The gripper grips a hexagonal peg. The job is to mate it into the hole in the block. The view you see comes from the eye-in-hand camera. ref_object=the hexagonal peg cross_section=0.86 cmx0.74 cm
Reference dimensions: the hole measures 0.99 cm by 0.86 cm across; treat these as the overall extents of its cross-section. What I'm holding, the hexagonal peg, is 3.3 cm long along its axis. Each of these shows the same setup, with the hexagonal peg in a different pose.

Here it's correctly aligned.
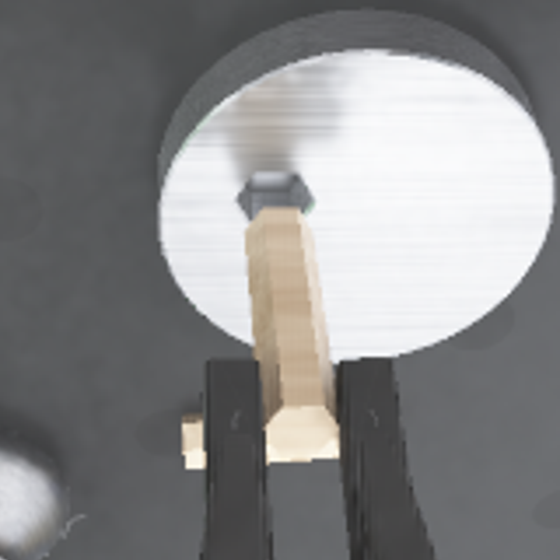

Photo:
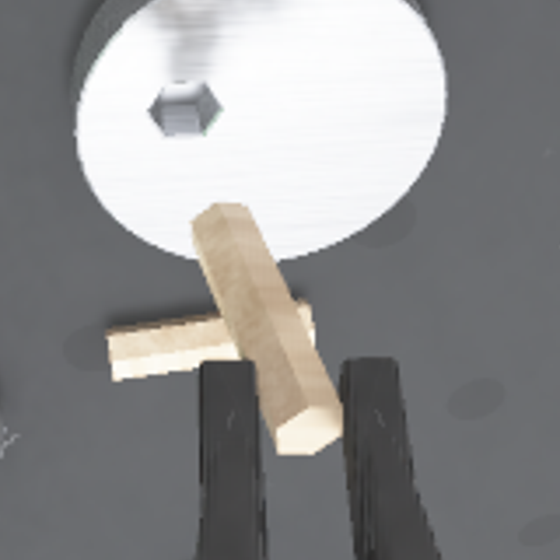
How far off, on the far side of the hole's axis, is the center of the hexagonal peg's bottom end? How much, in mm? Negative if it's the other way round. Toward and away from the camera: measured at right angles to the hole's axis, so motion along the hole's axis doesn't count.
1
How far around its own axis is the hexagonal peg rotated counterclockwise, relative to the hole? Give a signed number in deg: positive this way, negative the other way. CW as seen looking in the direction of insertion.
-22
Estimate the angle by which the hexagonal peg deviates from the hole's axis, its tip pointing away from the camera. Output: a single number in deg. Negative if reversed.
-4
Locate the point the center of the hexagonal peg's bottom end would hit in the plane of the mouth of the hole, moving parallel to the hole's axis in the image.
(195, 113)

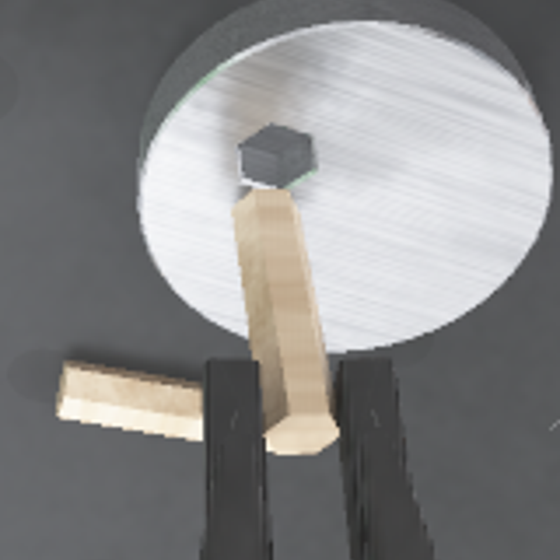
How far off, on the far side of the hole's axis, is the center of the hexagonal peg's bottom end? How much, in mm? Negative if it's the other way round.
6
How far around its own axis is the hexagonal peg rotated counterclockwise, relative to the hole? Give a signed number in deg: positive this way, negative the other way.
14
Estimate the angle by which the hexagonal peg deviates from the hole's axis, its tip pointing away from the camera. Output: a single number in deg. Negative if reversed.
-8
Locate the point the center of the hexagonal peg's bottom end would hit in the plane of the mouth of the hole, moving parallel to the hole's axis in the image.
(264, 203)

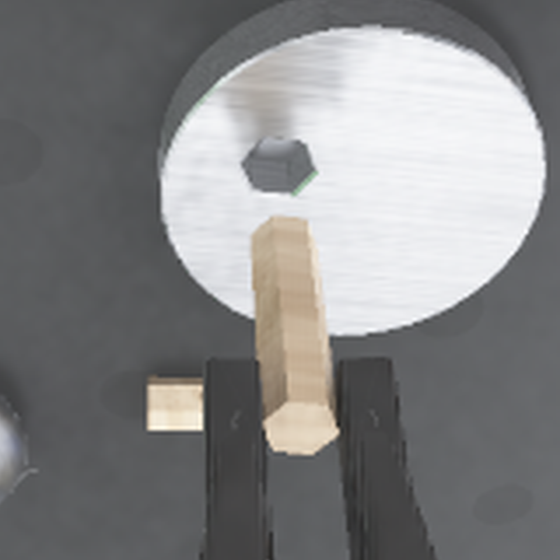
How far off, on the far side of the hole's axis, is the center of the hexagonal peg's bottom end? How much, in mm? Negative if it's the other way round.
2
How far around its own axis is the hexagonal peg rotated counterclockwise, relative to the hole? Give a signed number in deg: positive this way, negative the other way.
-2
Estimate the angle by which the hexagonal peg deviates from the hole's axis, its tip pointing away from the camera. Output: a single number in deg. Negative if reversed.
3
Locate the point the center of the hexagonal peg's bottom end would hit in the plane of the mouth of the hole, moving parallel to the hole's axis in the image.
(276, 182)
